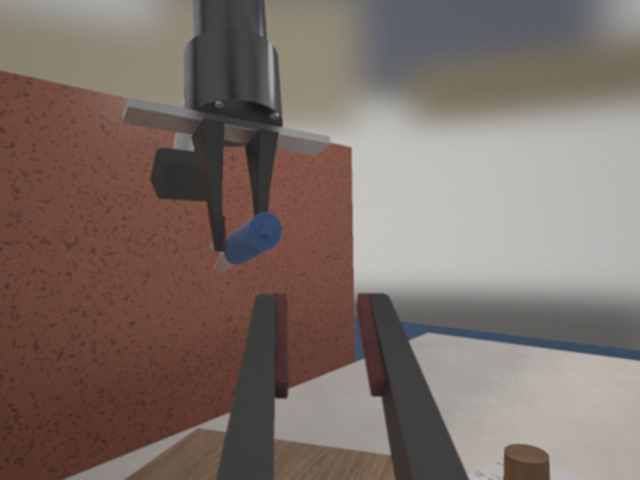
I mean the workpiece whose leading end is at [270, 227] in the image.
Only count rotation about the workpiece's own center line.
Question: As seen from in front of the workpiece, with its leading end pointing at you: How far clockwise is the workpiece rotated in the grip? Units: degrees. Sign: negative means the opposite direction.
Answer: 27.4

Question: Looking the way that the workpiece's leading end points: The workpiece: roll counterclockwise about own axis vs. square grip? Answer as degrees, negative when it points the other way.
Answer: 27.4
